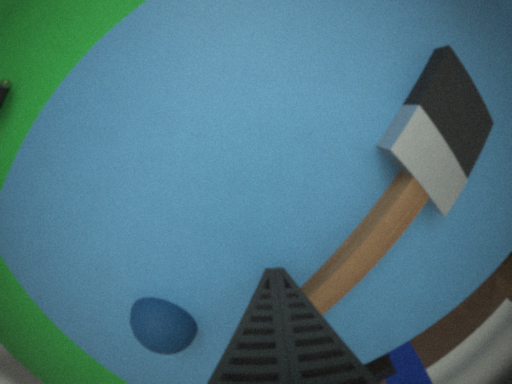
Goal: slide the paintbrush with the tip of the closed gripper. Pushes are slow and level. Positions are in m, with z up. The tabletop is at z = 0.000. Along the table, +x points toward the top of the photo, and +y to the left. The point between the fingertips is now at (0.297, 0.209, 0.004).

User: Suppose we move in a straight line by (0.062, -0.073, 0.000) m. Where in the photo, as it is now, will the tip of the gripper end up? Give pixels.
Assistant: (418, 160)

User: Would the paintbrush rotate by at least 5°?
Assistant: No.

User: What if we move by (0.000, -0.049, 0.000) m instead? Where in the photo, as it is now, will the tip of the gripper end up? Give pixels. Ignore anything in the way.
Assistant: (361, 268)
